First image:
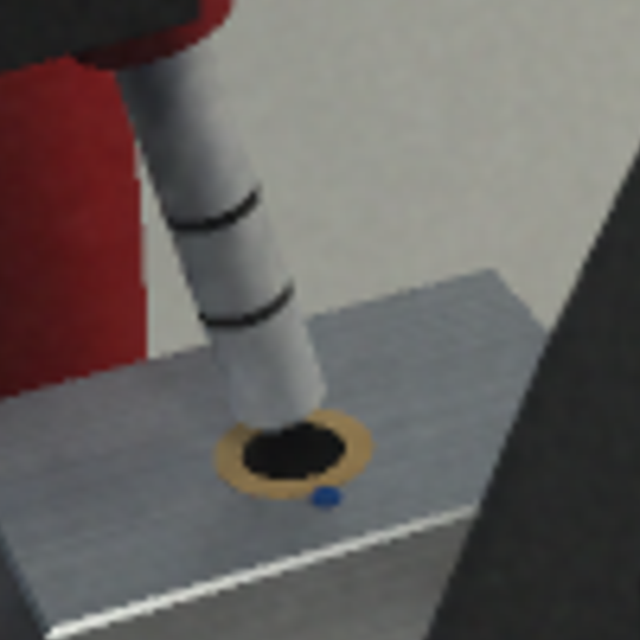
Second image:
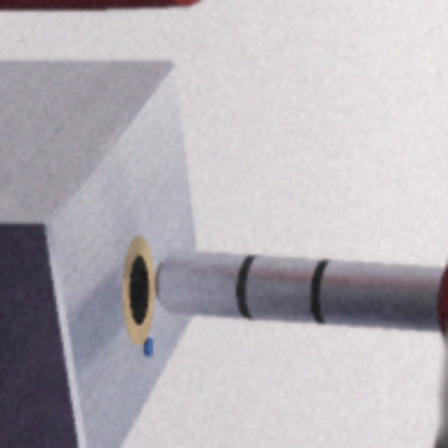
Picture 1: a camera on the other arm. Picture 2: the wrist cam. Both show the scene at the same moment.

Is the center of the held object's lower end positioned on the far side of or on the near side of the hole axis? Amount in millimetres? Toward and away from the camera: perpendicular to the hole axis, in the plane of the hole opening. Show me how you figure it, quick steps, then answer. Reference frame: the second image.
The second image: tip at x=165, y=281, hole at x=138, y=290
The first image: tip at x=283, y=410, hole at x=293, y=451
Let g be the gap along the axis, d the offset away from the second image's camera, and s the offset downward in the second image
s ≈ -0.9 mm
In the second image it looks 2.5 mm out along the axis: 0.96 g + 0.29 d = 2.5
In the first image it looks -0.3 mm across the axis (right is positive): 0.99 d - 0.15 s = -0.3
Solving: g = 2.7 mm, d = -0.4 mm
Answer: near side, 0.4 mm
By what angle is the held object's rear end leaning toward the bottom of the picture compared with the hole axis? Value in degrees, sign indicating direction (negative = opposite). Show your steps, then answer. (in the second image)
Tip at x=165, y=281
20 mm back along its center line: x=357, y=294
If it were straight, that would be at x=368, y=282
The difference has a component of 11.8 px toward the bottom of the picture
At about 10.44 px/mm, that's 11.8 / 10.44 = 1.1 mm
Its rear end leans asin(1.1 / 20) = 3° that way, so its tip points toward the top of the picture
Answer: 3
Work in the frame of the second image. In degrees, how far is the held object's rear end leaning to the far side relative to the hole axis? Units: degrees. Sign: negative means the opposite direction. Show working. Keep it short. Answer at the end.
If it were straight, the held object would be seen about 74° from end-on
It's seen about 63° from end-on
Its rear end leans 74 - 63 = 11° to the near side, so its tip points to the far side
Answer: -11
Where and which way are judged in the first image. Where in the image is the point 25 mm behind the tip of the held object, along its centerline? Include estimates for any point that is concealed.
x=173, y=92
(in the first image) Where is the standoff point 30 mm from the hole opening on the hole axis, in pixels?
x=251, y=45
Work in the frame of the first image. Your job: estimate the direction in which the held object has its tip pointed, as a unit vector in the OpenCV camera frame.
[0.17, 0.79, 0.60]
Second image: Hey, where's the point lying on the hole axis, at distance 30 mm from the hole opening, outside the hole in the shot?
x=443, y=291
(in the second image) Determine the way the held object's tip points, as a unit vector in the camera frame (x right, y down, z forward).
[-0.97, -0.06, 0.25]
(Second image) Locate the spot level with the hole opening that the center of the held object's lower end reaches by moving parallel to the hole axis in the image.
x=137, y=281
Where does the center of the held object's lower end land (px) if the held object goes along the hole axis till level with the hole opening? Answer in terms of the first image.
x=287, y=444
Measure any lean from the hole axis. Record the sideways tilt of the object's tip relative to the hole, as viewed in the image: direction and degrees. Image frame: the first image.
Right, 11°
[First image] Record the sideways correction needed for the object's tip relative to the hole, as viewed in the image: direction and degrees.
Left, 11°
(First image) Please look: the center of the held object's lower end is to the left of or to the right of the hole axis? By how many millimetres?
left, 0.3 mm
